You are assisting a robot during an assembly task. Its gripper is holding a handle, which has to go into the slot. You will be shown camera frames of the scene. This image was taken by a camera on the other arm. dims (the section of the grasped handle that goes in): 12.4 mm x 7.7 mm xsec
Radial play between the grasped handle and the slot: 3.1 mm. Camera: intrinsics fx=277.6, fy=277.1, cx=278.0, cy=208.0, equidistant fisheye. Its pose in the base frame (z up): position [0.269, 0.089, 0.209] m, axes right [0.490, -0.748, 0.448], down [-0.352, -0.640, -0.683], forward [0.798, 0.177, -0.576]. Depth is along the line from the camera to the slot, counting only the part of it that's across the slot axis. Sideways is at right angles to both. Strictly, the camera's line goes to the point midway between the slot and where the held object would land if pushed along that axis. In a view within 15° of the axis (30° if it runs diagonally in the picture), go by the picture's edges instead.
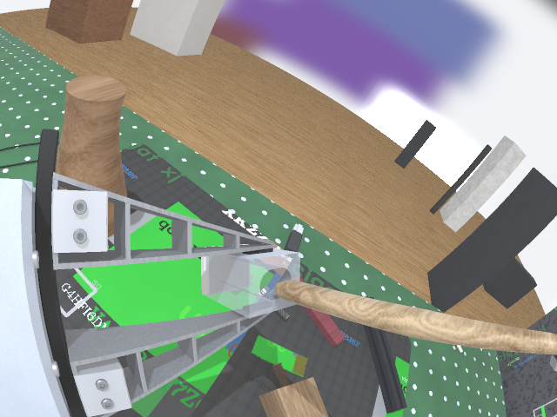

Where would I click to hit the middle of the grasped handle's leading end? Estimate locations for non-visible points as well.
[281, 287]
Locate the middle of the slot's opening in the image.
[276, 283]
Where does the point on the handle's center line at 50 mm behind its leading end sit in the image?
[386, 315]
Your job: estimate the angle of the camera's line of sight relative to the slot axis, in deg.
45°
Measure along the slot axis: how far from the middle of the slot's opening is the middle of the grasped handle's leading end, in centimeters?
0.1 cm
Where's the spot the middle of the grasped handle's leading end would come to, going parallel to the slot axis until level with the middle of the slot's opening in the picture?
[279, 286]
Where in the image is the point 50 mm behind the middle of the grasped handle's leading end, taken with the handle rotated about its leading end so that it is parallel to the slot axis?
[387, 314]
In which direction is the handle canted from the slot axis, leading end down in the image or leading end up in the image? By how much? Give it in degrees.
up, 1°
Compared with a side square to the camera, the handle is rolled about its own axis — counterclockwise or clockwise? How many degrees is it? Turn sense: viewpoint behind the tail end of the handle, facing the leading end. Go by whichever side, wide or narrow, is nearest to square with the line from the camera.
counterclockwise, 20°
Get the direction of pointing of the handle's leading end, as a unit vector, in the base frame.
[0.25, 0.65, -0.72]
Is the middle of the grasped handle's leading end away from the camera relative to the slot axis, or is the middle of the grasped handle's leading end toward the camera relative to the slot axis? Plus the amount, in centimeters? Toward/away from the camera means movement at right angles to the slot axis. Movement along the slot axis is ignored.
away, 0.2 cm
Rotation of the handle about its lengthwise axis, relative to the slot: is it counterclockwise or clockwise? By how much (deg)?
clockwise, 2°
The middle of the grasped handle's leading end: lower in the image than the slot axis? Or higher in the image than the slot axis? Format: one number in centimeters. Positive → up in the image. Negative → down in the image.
-0.1
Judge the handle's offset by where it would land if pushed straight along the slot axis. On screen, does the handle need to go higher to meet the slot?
Yes
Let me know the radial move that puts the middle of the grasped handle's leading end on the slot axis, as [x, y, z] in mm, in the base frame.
[-1.2, 1.9, 1.2]
